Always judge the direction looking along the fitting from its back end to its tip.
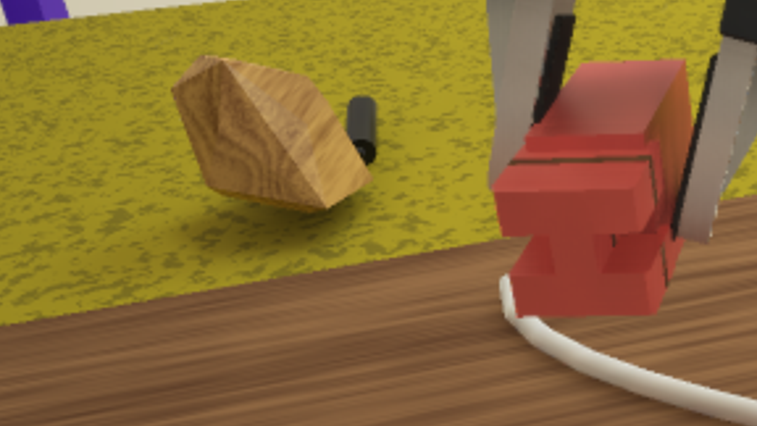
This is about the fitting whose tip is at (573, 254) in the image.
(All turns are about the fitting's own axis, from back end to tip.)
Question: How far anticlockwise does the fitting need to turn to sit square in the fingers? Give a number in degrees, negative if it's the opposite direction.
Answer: 18

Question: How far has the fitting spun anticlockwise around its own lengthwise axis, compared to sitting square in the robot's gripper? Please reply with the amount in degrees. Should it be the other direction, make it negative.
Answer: -18
